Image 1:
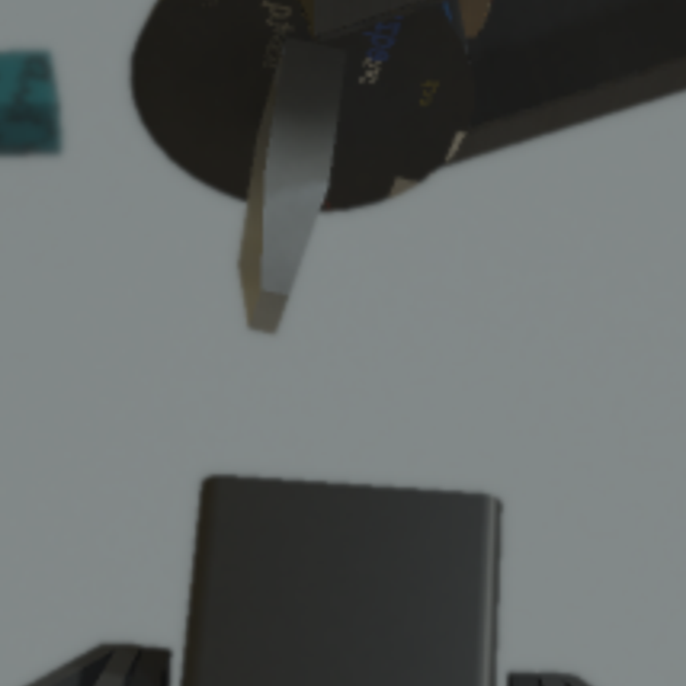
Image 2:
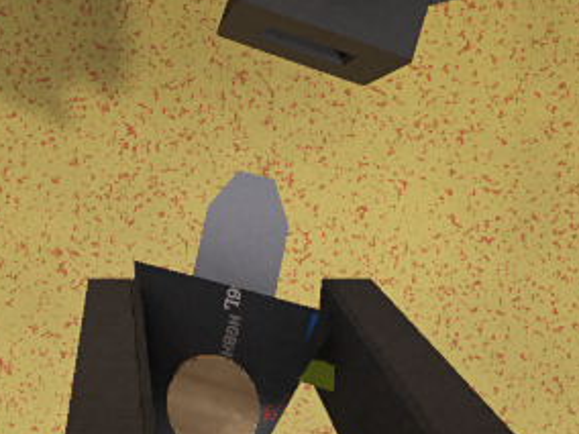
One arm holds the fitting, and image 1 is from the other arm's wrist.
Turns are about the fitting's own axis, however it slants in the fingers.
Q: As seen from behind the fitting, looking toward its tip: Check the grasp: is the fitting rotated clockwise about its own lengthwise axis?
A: No
